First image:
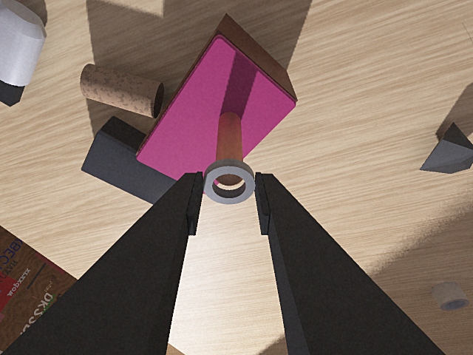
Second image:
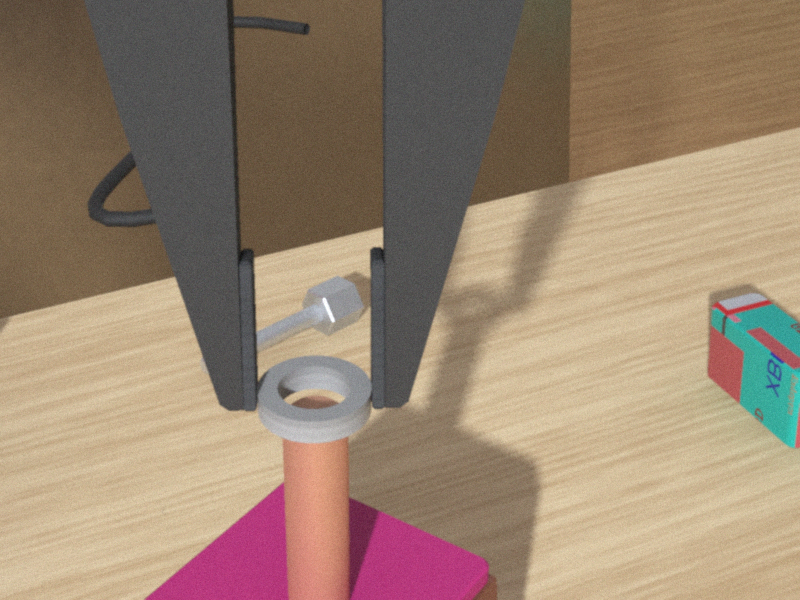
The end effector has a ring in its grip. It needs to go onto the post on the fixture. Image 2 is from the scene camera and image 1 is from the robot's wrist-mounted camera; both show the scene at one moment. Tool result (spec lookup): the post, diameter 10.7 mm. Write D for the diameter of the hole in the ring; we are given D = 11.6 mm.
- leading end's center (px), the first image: (229, 178)
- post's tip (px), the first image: (229, 177)
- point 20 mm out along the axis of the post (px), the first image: (228, 221)
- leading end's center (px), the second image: (314, 409)
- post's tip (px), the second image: (315, 410)
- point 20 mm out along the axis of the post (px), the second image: (312, 303)
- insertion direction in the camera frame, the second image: [-0.01, 0.85, 0.53]
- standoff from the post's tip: 0 mm
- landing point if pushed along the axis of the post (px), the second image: (314, 410)
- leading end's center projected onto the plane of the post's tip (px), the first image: (229, 178)
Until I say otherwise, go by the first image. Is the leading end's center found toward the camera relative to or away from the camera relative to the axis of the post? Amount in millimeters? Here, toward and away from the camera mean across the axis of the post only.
0 mm
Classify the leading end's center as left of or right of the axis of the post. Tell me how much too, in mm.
0 mm
